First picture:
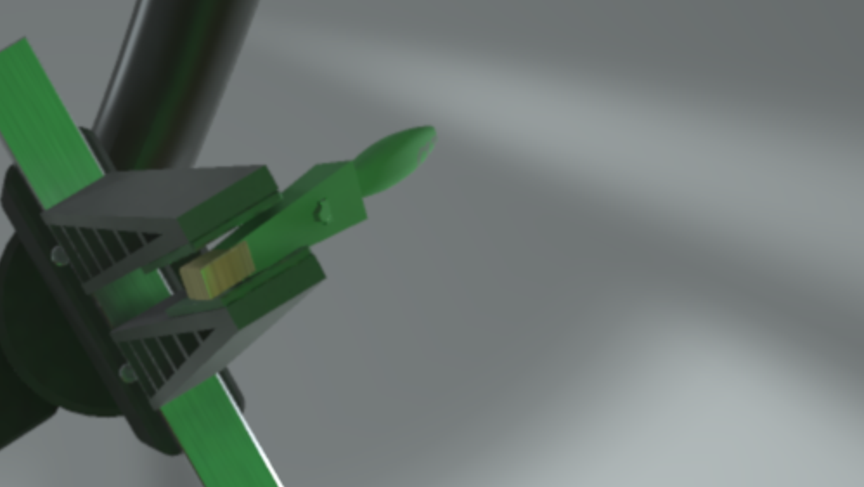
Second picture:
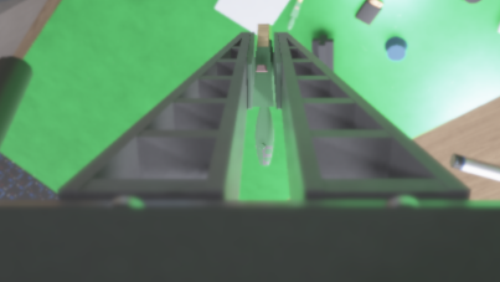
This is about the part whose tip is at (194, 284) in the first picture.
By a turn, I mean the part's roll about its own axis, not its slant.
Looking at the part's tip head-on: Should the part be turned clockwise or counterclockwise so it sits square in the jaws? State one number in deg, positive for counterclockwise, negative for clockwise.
17
